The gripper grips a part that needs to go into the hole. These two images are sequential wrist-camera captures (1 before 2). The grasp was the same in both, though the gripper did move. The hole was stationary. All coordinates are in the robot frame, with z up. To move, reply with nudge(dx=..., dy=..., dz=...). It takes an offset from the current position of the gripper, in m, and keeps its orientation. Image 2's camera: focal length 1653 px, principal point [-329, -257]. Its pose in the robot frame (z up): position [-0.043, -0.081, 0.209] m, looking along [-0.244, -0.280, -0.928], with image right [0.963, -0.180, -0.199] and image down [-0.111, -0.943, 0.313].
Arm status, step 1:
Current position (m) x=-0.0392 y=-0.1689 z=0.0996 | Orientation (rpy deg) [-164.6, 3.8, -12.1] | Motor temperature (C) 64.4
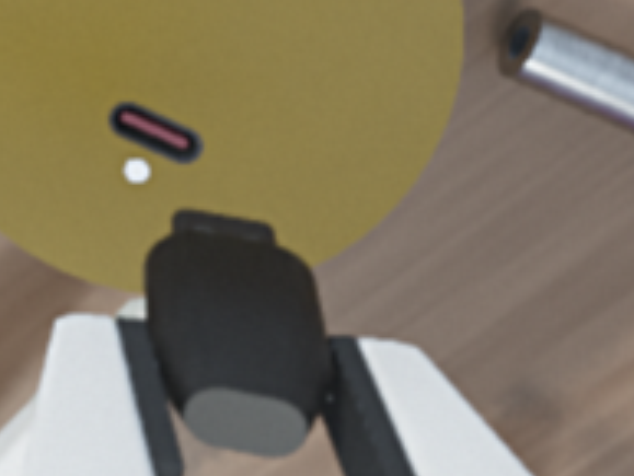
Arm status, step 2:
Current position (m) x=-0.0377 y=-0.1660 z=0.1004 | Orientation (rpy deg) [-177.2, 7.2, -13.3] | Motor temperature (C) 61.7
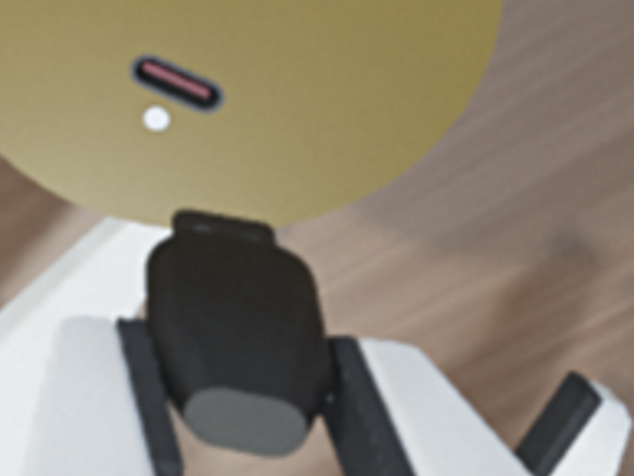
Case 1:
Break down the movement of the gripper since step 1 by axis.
x=0.0015 y=0.0029 z=0.0008
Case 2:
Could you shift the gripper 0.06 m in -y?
nudge(dx=0.0000, dy=-0.0600, dz=0.0000)
